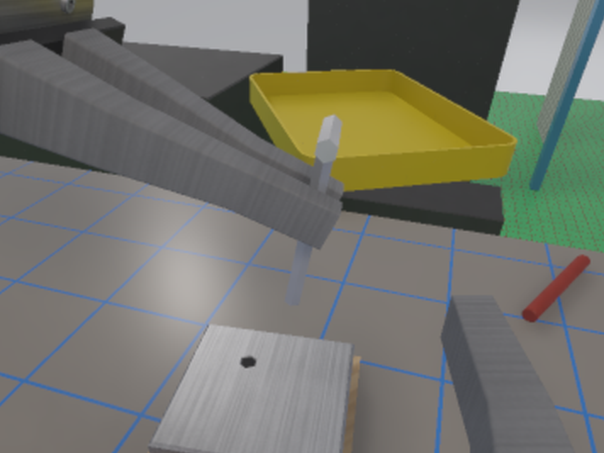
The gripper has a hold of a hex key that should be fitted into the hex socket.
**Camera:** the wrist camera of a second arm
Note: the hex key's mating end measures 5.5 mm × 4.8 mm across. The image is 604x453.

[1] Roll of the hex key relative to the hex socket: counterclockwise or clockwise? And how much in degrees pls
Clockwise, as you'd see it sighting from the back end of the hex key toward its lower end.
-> Unclear from this view: probably between 4° clockwise and 33° counterclockwise. A closer look or another angle would help.
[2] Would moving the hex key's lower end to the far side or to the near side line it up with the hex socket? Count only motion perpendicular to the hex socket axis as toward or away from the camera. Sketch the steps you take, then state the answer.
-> Lower end at [292, 301], hex socket at [248, 361]
Gap along the axis ≈ 31.9 mm
Pushed straight in, it lands at [290, 368]
Its miss has a component of 8.5 px to the near side
Scale that way ≈ 1.96 px/mm
Offset = 8.5 / 1.96 = 4.3 mm
Answer: far side
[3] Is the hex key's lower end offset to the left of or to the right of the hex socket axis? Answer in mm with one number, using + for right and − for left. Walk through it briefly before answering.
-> Lower end at [292, 301], hex socket at [248, 361]
Gap along the axis ≈ 31.9 mm
Pushed straight in, it lands at [290, 368]
Its miss has a component of 42.4 px right
Scale that way ≈ 2.68 px/mm
Offset = 42.4 / 2.68 = 15.8 mm
Answer: 15.8
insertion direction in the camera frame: [-0.02, 0.78, 0.62]
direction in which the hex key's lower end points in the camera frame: [-0.18, 0.79, 0.58]
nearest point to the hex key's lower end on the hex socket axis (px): [243, 294]
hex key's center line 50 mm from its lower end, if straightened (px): [295, 150]
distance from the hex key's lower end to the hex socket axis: 16.4 mm
